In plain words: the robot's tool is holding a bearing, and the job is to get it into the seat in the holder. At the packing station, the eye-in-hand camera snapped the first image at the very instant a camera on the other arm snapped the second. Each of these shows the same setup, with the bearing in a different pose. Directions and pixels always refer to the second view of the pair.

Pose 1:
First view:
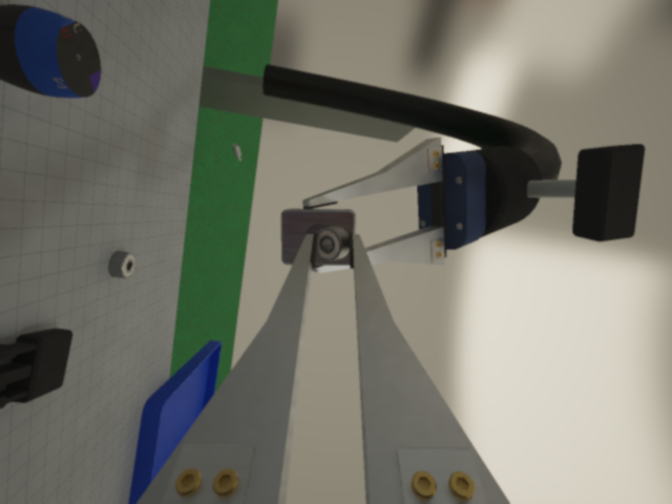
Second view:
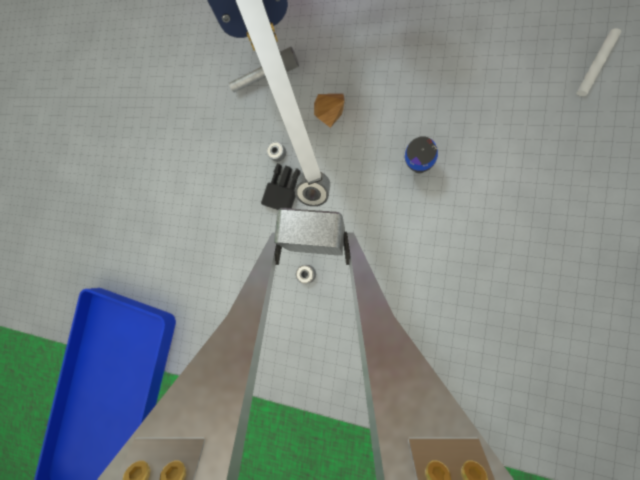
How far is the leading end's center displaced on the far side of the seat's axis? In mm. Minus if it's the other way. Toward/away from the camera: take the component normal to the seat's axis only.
-8.7
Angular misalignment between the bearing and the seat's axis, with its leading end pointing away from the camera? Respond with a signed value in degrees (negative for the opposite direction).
-33
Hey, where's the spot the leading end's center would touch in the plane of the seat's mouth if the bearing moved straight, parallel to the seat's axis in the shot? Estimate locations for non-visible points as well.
(309, 214)
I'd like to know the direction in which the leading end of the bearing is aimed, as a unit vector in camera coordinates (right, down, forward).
[-0.13, 0.76, -0.64]

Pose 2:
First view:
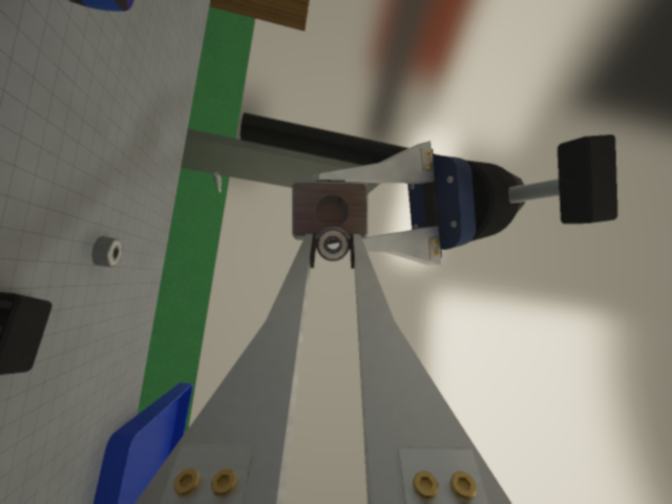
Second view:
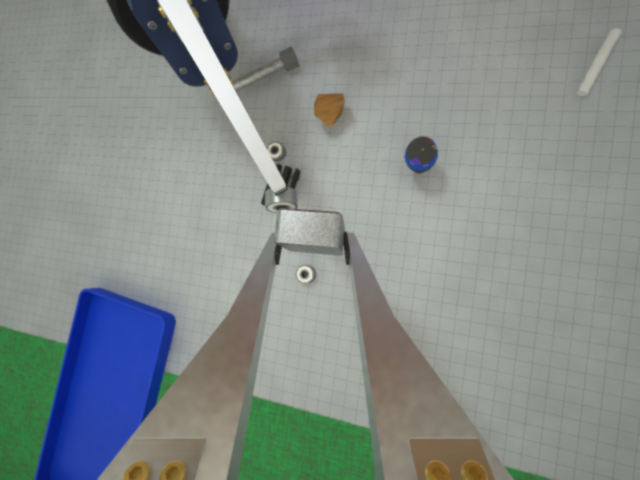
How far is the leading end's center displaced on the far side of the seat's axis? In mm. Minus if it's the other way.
+3.4
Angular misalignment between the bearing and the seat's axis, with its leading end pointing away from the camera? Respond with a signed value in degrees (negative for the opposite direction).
-8
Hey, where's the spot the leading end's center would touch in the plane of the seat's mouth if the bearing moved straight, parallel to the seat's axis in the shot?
(280, 215)
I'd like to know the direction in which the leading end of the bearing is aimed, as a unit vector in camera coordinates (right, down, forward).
[0.07, 0.97, -0.24]

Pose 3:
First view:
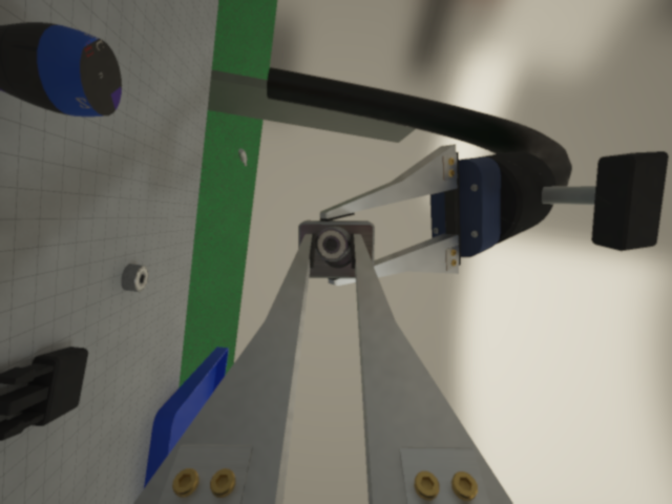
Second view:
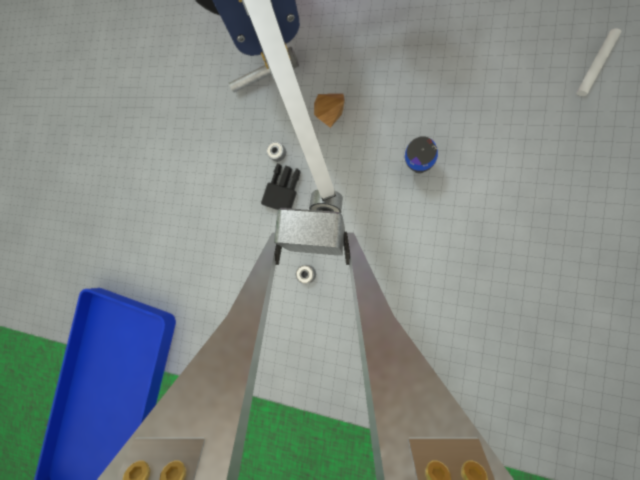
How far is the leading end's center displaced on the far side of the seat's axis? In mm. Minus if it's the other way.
+0.8
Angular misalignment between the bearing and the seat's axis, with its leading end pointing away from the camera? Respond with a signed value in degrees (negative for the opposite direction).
-12
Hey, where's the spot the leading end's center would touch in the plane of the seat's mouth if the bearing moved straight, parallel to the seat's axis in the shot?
(324, 219)
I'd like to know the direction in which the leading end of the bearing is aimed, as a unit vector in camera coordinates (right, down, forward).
[-0.13, 0.94, -0.33]

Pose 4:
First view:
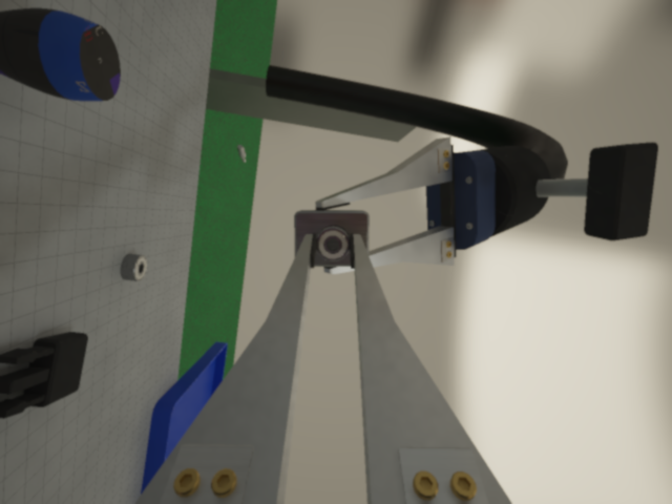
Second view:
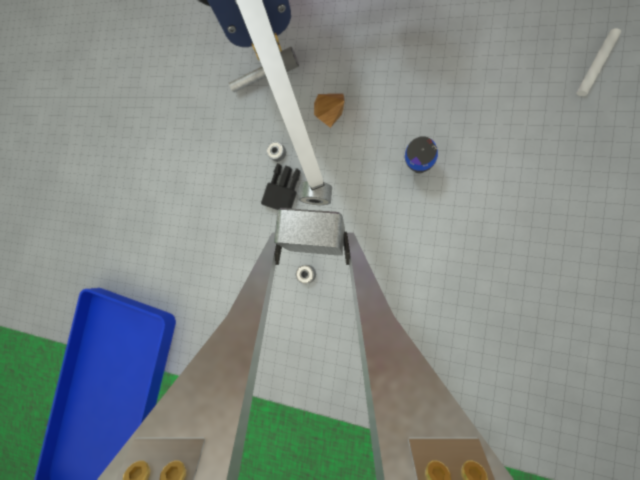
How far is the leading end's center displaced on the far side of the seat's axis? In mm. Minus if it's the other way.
0.0
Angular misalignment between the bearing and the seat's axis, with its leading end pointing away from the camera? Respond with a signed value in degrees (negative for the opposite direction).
0
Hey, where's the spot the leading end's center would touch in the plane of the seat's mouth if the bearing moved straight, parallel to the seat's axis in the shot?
(313, 218)
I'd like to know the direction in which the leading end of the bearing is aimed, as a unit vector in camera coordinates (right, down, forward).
[-0.10, 0.99, -0.12]
